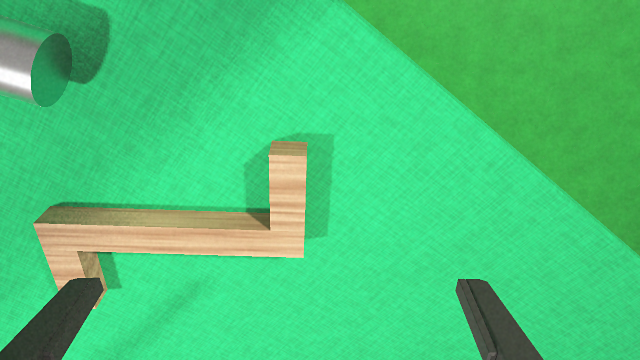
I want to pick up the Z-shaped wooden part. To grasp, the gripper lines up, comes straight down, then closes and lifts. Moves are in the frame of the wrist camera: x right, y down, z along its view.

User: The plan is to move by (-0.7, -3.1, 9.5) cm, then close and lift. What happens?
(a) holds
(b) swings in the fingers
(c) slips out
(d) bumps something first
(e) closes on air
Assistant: e
